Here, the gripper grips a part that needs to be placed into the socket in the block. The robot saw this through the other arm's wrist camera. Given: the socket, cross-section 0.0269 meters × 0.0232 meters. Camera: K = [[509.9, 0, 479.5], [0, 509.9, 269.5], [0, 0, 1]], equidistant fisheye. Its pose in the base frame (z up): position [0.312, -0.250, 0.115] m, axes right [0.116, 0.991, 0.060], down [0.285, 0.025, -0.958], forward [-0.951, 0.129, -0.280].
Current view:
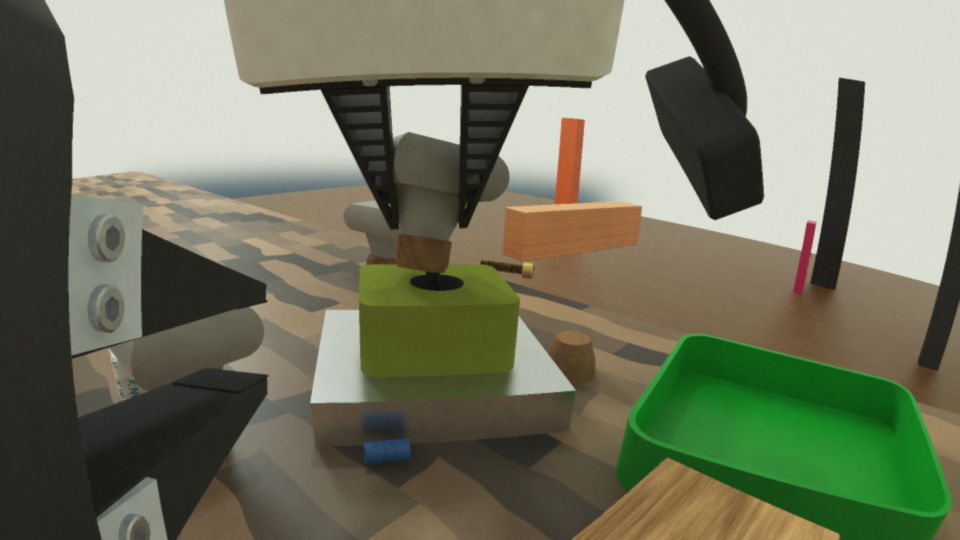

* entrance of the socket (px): [436, 282]
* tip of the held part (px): [420, 269]
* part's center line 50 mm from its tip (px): [438, 152]
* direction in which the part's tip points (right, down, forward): [-0.15, 0.99, 0.03]
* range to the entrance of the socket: 21.6 cm
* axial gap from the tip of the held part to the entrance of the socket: 0.51 cm
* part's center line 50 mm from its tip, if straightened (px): [425, 149]
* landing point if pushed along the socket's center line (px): [420, 281]
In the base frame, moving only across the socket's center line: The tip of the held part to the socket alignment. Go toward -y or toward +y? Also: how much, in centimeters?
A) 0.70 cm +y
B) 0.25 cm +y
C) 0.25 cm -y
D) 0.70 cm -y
A
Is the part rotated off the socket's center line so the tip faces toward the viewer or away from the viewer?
toward
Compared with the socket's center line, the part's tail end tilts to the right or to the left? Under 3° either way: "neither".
right
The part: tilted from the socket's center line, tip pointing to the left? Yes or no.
yes
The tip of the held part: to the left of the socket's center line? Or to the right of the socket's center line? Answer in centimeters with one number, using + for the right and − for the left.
-0.70
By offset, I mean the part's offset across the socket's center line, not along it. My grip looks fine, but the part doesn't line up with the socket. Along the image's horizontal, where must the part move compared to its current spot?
To the right of it.
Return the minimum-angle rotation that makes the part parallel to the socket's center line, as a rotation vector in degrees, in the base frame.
[7, 14, 0]
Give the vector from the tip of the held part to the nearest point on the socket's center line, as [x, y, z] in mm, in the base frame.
[0.9, 7.0, 0.0]
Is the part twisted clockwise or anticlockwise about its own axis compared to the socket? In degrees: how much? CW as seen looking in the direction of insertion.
anticlockwise, 17.1°
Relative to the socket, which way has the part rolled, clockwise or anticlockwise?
anticlockwise
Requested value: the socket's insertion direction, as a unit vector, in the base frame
[0.00, 0.00, -1.00]
